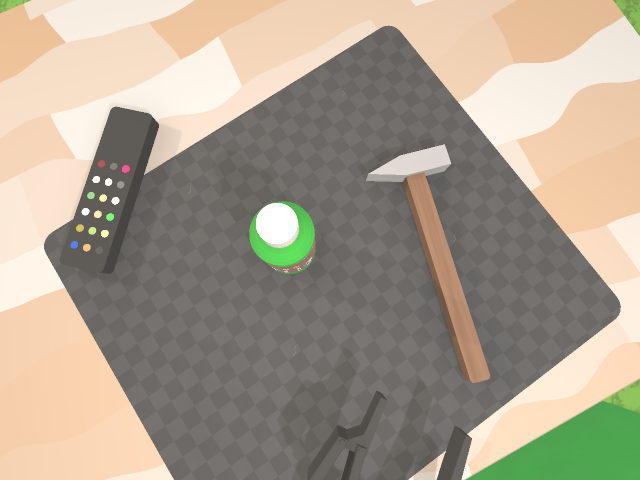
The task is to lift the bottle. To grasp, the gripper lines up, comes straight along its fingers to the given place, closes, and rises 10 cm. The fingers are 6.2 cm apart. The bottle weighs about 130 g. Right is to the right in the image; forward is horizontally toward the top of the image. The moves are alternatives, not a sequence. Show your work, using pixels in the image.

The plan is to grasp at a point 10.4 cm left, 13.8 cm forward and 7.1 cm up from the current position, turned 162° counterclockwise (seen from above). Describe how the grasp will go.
Open fingertips: (247, 188) and (317, 250)
Their height above the table: 11.8 cm
Way in: clear.
The fingers overlap it by 1.0 cm from their tips.
Width at the pads: 2.6 cm
Once gripped, the pads press on it about 15° from head-on.
Weight: about 130 g
Center of mass: (285, 239)
The pads can hold that.
Answer: It's held firmly, and lifts cleanly.

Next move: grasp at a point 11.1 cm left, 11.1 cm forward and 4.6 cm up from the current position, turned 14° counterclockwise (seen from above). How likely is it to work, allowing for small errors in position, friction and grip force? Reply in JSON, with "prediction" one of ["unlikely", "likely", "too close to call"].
Open fingertips: (230, 257) and (317, 271)
Their height above the table: 9.4 cm
Way in: clear.
Between the pads: nothing. They close 0.3 cm short of it.
Answer: {"prediction": "unlikely"}
